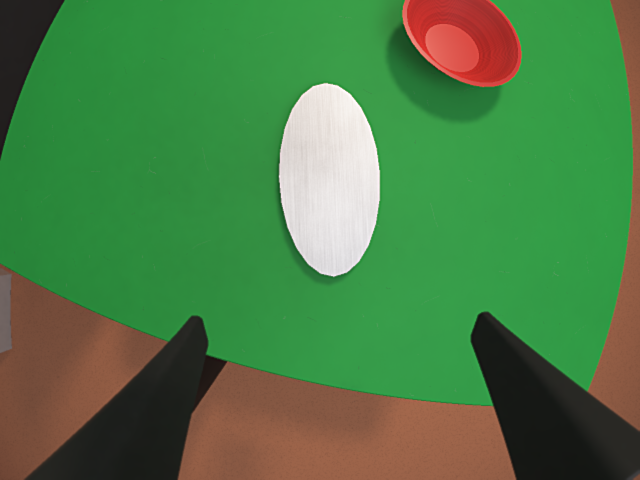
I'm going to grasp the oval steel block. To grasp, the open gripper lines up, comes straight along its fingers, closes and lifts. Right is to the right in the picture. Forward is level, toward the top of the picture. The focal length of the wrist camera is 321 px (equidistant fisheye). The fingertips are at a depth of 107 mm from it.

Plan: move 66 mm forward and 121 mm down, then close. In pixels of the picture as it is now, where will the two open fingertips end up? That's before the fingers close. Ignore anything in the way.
(261, 189) and (396, 190)

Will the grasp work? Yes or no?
Yes

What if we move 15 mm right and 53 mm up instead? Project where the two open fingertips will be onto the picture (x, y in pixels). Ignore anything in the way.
(192, 410) and (606, 368)

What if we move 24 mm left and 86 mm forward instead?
(151, 99) and (410, 91)

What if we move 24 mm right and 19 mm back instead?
(273, 380) and (517, 362)

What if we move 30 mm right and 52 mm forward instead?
(288, 180) and (538, 190)

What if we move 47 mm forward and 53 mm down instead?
(237, 207) and (429, 208)

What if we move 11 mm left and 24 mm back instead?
(185, 386) and (442, 386)

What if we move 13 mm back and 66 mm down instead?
(245, 317) and (418, 315)
